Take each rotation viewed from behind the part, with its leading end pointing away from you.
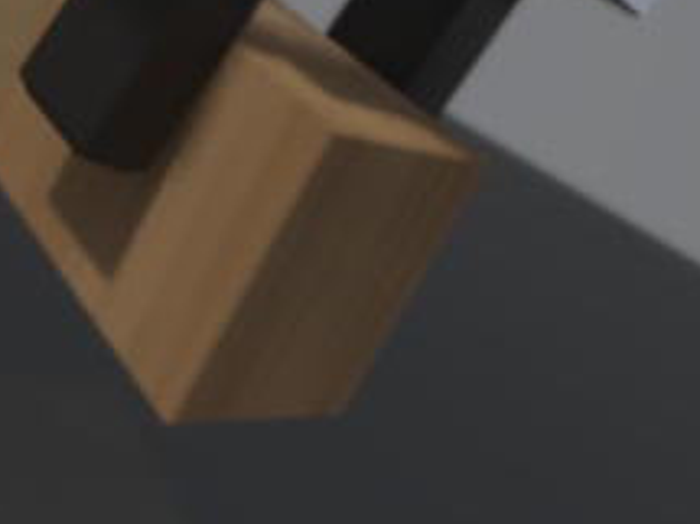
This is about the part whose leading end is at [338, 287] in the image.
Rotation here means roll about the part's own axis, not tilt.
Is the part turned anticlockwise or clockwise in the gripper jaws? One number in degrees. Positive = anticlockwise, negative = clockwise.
-9
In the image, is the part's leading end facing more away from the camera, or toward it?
toward
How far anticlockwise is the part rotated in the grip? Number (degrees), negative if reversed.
-9
